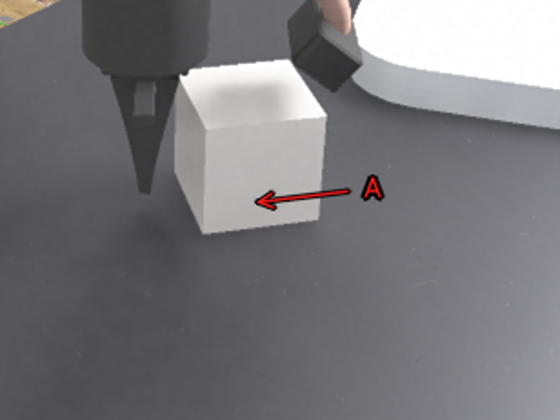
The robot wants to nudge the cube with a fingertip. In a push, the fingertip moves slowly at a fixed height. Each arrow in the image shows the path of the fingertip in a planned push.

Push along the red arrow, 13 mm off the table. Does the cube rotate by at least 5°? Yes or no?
Yes
